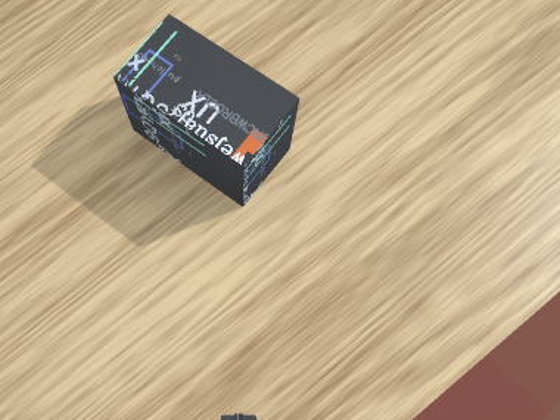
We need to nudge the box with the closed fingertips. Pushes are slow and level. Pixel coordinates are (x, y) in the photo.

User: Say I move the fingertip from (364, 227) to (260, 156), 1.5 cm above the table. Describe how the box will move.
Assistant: It slides along with almost no turn.
